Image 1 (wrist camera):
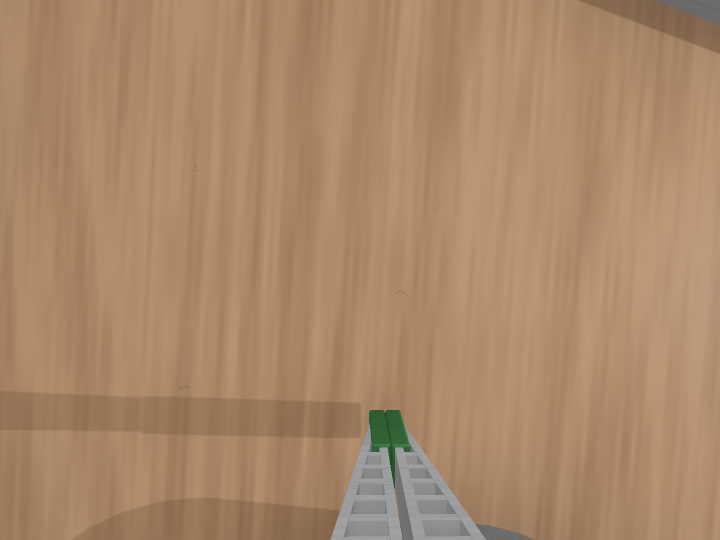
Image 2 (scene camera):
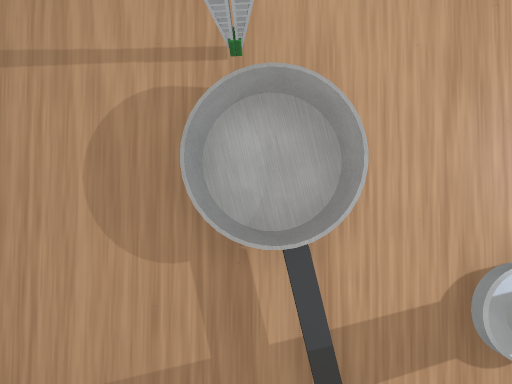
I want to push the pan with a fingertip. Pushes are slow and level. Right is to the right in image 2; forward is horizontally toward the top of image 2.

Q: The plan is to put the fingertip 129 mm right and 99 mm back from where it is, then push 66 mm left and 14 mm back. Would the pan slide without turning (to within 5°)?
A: Yes.
